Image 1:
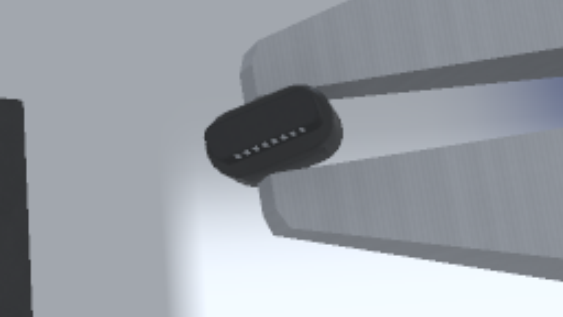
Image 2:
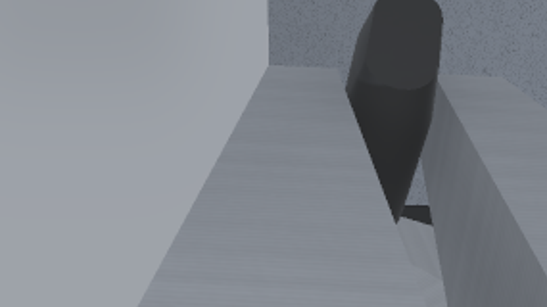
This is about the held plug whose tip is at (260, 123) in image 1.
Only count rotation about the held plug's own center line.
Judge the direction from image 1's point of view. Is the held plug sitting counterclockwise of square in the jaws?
yes
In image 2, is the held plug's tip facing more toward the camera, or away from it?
away
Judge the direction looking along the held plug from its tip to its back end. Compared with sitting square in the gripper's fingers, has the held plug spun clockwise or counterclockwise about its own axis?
counterclockwise
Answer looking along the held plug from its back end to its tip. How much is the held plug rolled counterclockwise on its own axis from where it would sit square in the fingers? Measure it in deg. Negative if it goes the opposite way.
-13
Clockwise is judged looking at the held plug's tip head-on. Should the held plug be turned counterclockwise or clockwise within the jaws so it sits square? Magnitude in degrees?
13 degrees clockwise
